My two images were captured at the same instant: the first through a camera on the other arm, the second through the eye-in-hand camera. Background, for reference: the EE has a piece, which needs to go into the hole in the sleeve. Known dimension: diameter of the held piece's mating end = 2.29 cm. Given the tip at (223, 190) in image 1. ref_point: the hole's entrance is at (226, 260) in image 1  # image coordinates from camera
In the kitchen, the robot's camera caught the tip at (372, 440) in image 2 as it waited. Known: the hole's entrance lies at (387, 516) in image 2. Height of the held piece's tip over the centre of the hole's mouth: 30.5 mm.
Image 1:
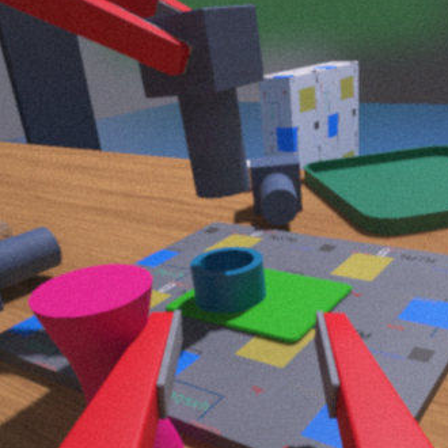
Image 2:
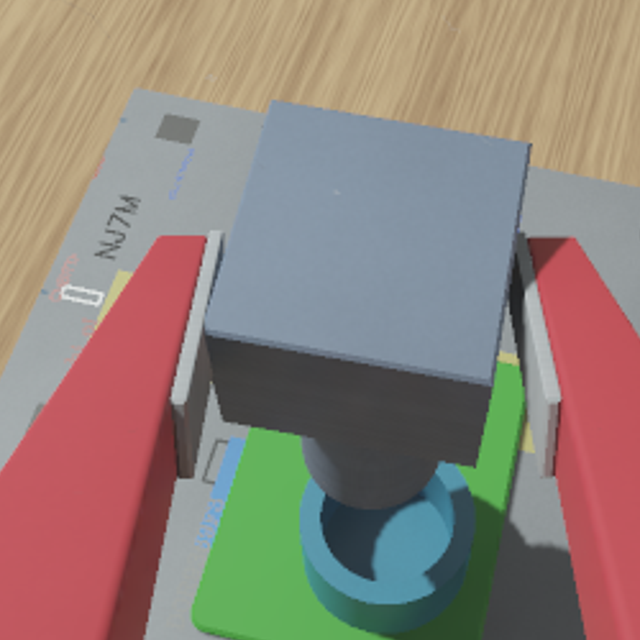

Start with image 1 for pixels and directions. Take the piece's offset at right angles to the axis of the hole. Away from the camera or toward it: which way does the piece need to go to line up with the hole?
toward

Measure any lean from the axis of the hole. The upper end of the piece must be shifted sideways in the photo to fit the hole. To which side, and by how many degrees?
Right, 3°

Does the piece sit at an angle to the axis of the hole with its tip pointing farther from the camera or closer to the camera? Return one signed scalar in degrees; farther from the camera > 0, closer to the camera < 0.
-1

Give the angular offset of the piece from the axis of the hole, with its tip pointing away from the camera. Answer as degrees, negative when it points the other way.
-1
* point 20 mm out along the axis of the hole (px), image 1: (221, 216)
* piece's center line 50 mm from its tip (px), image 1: (201, 61)
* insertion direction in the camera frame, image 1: [0.08, 0.89, 0.45]
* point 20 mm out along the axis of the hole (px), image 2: (389, 472)
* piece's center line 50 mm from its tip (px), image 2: (374, 297)
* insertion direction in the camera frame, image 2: [-0.04, 0.57, 0.82]
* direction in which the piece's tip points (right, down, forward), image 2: [-0.04, 0.53, 0.85]
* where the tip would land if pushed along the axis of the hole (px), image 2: (371, 510)
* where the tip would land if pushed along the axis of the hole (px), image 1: (231, 257)
